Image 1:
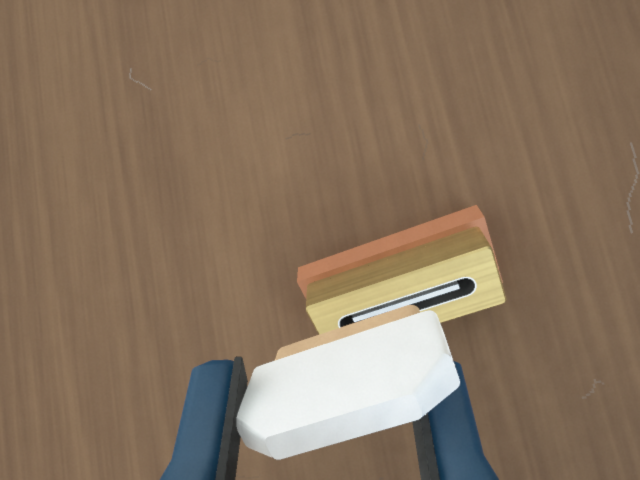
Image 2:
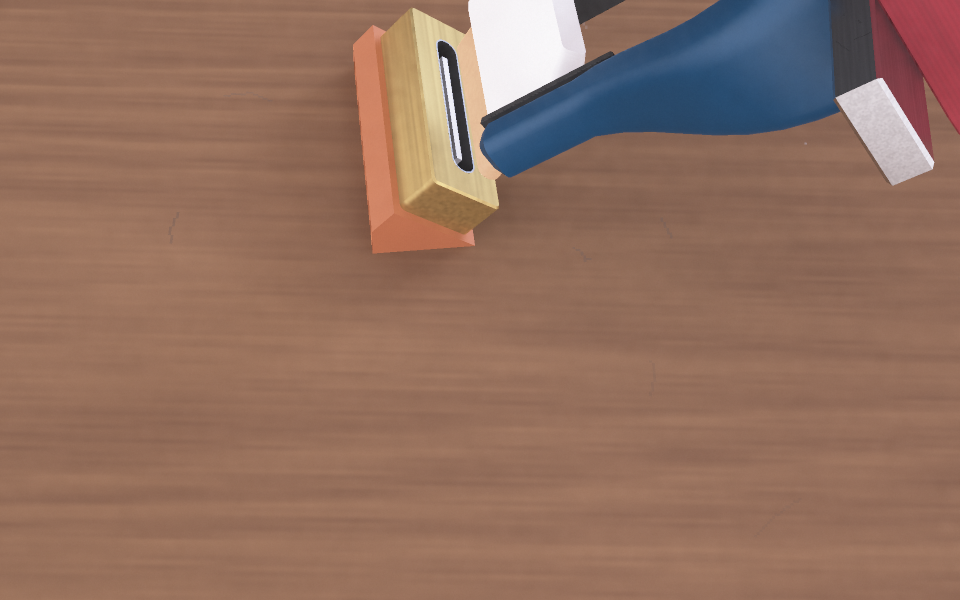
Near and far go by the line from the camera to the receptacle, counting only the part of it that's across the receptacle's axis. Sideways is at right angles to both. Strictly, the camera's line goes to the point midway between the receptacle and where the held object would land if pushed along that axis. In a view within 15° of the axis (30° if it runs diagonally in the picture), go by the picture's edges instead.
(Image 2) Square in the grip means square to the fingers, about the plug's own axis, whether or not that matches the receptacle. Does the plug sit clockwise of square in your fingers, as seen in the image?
No
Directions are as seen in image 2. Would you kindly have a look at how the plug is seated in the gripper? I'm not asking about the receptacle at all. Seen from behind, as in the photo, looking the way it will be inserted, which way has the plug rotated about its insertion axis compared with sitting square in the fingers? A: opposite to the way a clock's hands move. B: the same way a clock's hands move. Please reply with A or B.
A
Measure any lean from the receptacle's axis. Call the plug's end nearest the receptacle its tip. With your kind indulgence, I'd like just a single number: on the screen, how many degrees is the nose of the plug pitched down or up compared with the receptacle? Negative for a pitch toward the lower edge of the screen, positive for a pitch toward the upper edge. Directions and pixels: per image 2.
-10°
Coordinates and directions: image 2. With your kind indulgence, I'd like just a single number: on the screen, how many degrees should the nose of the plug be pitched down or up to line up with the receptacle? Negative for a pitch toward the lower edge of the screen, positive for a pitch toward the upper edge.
+10°
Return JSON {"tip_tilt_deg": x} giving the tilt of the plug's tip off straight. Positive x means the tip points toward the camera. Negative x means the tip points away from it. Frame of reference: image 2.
{"tip_tilt_deg": -8}
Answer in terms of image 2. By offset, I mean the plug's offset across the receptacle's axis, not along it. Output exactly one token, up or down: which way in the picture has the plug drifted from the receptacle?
down
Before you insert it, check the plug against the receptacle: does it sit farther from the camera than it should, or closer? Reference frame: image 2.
Closer
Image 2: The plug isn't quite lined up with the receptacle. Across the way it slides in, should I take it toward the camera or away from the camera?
away
